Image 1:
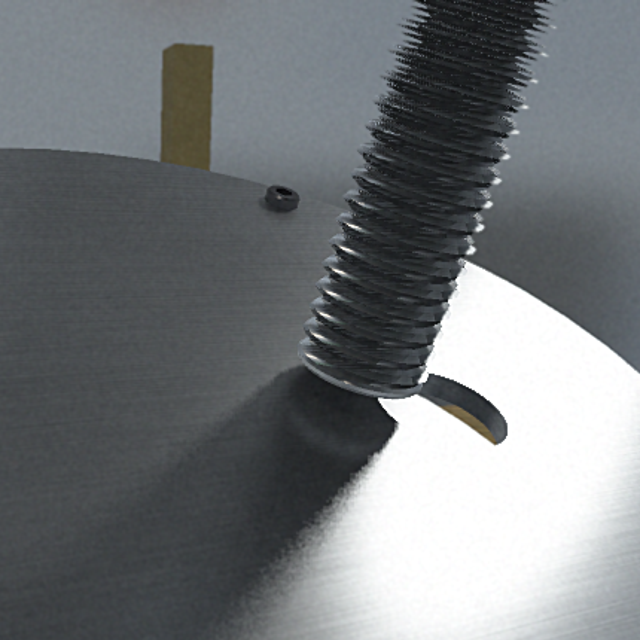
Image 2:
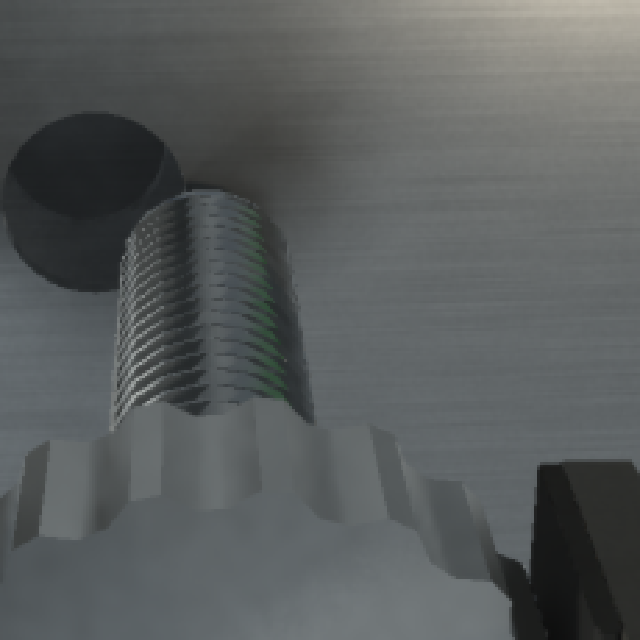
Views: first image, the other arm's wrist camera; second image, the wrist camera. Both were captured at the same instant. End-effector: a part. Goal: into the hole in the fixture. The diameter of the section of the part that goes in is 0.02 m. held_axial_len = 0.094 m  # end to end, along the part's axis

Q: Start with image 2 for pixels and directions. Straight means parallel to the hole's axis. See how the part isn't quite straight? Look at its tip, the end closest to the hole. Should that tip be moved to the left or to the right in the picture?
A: Left

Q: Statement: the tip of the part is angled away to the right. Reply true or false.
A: true

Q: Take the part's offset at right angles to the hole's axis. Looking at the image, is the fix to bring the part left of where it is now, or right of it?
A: The fix is to bring it left.

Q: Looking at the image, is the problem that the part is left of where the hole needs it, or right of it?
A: It's right of it.

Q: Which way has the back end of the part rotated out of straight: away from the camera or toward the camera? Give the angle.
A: Away from the camera, 6°

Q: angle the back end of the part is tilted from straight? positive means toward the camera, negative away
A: -6°

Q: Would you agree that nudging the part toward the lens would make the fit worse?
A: No
